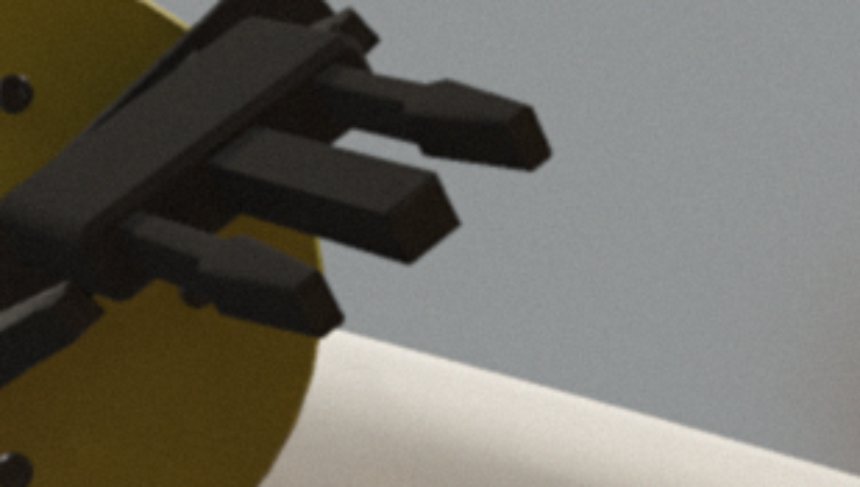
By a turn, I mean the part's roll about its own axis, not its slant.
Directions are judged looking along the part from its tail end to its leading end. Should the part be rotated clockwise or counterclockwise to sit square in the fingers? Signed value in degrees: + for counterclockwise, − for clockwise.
-8
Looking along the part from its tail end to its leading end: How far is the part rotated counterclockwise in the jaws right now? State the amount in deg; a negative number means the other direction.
8
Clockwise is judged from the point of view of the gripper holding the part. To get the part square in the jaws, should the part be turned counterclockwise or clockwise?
clockwise
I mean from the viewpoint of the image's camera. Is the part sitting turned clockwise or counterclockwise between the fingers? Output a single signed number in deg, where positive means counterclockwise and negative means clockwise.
-8
